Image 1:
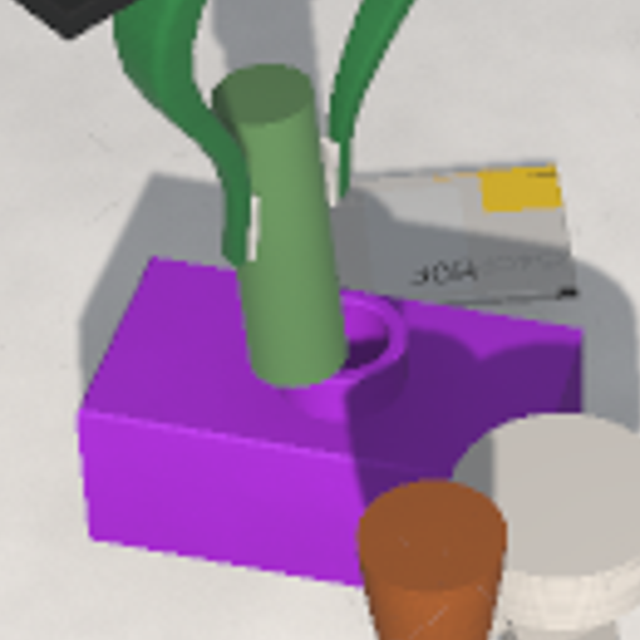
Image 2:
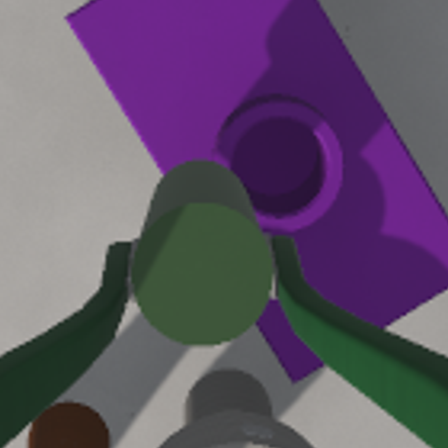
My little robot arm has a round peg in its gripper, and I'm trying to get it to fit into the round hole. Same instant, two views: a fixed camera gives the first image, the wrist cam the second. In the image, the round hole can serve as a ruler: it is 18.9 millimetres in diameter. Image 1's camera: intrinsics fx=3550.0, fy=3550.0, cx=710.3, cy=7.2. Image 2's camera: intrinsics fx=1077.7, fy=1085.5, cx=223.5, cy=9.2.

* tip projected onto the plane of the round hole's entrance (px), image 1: (300, 390)
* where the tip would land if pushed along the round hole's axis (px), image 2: (199, 198)
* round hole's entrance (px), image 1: (340, 334)
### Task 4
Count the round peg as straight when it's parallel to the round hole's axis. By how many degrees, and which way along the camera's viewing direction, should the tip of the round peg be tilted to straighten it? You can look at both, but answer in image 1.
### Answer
4° away from the camera
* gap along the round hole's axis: 9.4 mm
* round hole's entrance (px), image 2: (279, 167)
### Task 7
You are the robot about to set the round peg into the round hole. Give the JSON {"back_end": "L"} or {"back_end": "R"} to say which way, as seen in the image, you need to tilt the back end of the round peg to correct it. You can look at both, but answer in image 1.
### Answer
{"back_end": "R"}
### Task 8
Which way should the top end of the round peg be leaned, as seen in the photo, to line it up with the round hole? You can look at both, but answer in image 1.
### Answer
Right
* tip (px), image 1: (298, 355)
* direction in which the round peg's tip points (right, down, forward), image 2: [-0.03, 0.05, 1.00]
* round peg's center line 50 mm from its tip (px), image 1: (269, 144)
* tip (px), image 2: (200, 209)
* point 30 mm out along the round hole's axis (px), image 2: (294, 202)
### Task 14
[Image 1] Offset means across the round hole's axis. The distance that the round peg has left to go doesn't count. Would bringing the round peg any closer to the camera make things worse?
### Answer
Yes
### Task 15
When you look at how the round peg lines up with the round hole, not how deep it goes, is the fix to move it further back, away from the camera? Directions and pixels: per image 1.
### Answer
Yes
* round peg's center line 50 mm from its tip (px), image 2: (201, 258)
